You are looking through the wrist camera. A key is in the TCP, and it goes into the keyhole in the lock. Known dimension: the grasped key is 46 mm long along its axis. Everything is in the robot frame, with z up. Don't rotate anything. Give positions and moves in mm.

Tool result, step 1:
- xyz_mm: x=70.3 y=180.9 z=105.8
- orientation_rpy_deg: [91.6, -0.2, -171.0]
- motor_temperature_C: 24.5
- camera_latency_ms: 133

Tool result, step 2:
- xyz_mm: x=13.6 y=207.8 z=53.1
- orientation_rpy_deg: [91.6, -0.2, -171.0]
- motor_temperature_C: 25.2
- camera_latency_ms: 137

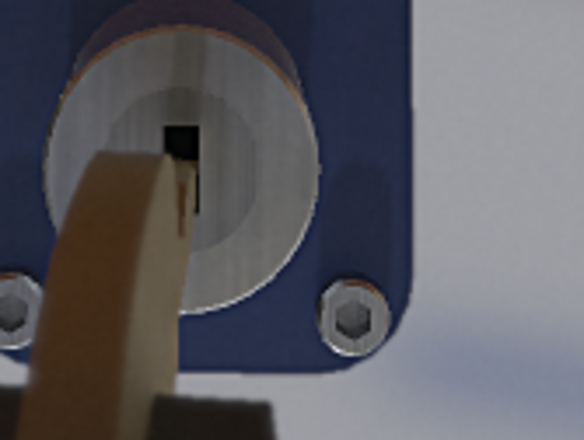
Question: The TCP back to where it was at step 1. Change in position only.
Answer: x=56.7 y=-26.9 z=52.7
